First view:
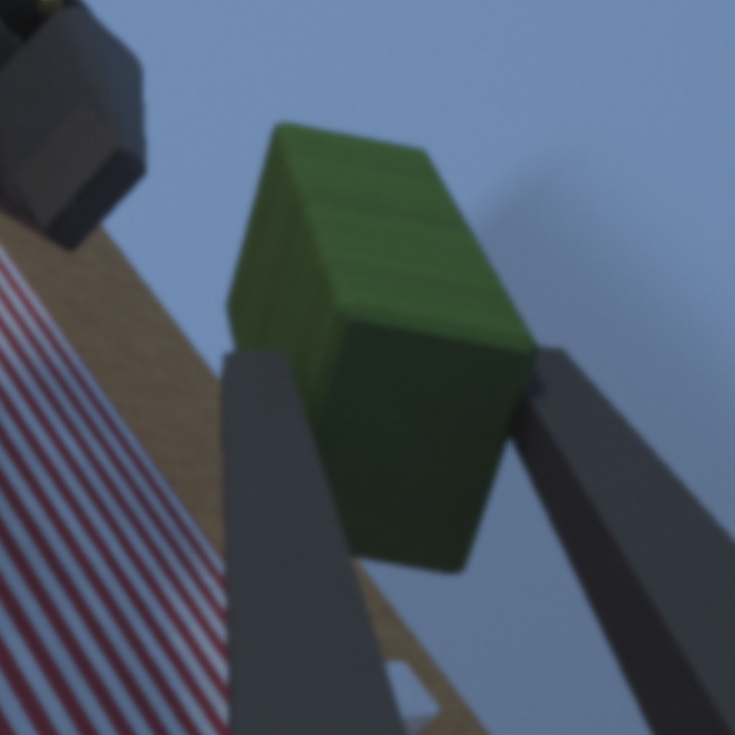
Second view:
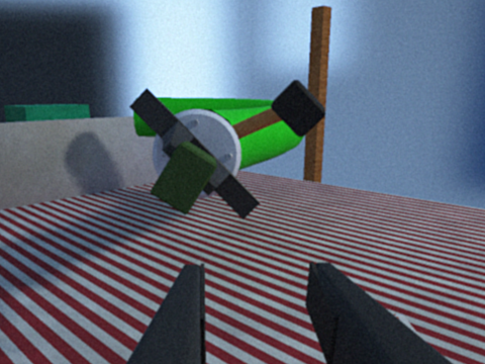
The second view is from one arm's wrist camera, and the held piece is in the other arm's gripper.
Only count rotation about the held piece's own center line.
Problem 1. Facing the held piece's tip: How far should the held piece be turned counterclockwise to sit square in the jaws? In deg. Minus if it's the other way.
-13
